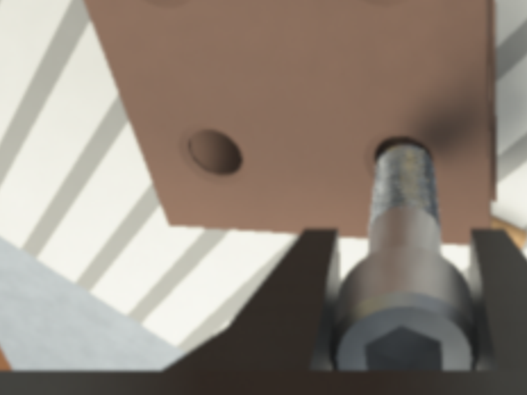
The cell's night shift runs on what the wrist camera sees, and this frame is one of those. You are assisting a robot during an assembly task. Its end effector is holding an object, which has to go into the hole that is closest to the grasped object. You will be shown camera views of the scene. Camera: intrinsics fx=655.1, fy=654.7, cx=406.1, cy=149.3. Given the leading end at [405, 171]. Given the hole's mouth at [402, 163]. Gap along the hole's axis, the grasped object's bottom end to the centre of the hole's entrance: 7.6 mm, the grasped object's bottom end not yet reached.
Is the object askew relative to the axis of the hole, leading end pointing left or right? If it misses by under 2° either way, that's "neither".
left

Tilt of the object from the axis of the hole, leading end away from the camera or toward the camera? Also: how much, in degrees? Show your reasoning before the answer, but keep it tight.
Leading end at [405, 171]
50 mm back along its center line: [404, 334]
If it were straight, that would be at [335, 385]
The difference has a component of 57.3 px toward the camera
At about 4.62 px/mm, that's 57.3 / 4.62 = 12.4 mm
Its back end leans asin(12.4 / 50) = 14° that way, so its leading end points away from the camera
So: 14° away

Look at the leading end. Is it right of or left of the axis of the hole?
right

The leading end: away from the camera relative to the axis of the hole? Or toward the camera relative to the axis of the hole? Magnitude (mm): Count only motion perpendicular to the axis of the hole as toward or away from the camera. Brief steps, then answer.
Leading end at [405, 171], hole at [402, 163]
Gap along the axis ≈ 7.6 mm
Pushed straight in, it lands at [412, 149]
Its miss has a component of 15.7 px toward the camera
Scale that way ≈ 3.81 px/mm
Offset = 15.7 / 3.81 = 4.1 mm
So: 4.1 mm toward

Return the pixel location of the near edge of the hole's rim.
[410, 139]

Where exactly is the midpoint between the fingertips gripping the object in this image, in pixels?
[404, 274]

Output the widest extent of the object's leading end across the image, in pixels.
58

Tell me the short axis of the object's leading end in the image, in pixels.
52

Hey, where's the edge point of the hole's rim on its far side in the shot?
[395, 185]

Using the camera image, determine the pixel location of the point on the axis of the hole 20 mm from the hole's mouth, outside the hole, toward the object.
[381, 224]

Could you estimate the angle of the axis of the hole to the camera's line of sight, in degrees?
38

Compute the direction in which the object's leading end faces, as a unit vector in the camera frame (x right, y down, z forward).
[0.00, -0.39, 0.92]
